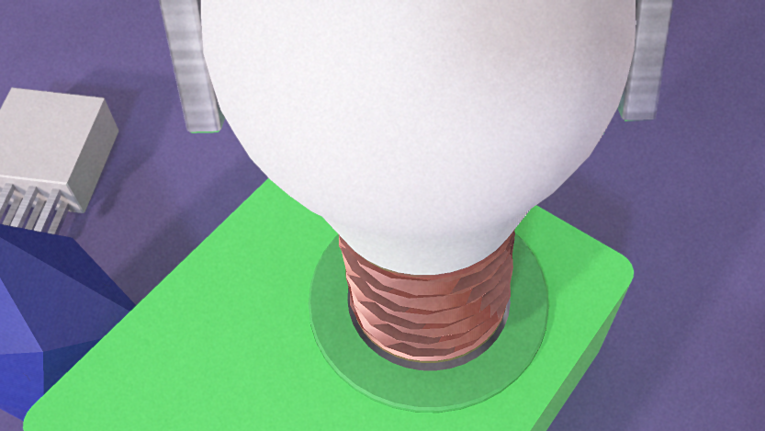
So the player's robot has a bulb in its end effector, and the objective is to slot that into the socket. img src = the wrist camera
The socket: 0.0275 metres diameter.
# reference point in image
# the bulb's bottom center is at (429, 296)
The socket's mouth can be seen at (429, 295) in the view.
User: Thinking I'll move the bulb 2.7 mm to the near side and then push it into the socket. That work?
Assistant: No. That move goes the wrong way. Swing the bulb's back end 3 degrees right and 3 degrees to the near side, pivoting on its bottom. Move the bulb 2.7 mm to the far side. Then guide it straight in.
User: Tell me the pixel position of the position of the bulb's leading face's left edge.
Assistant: (357, 294)
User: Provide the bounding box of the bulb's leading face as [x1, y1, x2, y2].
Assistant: [357, 237, 502, 360]
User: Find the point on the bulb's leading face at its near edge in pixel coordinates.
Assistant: (426, 360)
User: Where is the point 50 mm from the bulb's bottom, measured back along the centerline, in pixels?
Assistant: (420, 62)
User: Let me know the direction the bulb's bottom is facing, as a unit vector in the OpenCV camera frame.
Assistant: [0.02, 0.58, 0.82]
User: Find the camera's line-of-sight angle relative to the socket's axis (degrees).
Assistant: 29 degrees
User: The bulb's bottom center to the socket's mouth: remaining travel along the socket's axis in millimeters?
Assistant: 4.6 mm
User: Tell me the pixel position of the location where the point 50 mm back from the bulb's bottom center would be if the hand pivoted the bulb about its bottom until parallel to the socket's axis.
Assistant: (440, 80)
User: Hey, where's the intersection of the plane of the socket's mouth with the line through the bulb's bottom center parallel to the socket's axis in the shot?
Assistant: (429, 309)
